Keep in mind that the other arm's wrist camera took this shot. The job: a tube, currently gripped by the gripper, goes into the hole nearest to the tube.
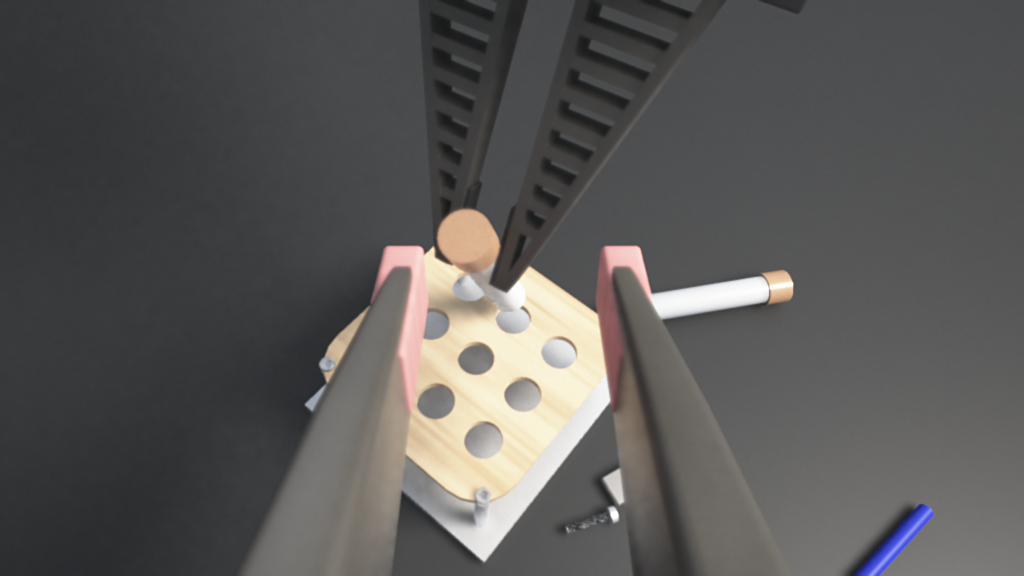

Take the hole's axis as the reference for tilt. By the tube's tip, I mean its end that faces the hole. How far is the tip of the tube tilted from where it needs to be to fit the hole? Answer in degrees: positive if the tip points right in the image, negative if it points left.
+9.6°

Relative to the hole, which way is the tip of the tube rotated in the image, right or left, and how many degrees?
Right, 9.6 degrees

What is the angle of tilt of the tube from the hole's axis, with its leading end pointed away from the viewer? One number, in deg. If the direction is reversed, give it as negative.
+19.9

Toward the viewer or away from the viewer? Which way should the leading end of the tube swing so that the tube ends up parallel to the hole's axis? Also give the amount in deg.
Toward, 19.9°

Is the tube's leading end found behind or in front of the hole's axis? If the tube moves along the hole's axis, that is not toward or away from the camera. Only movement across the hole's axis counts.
Behind

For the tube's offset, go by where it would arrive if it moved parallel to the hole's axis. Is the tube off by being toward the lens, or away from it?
Away from the lens, 3.4 mm.
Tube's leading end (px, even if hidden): (509, 296)
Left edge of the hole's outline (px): (495, 316)
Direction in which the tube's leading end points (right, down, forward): [0.14, 0.21, 0.97]
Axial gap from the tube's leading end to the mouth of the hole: 8.8 mm
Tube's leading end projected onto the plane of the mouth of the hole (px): (507, 309)
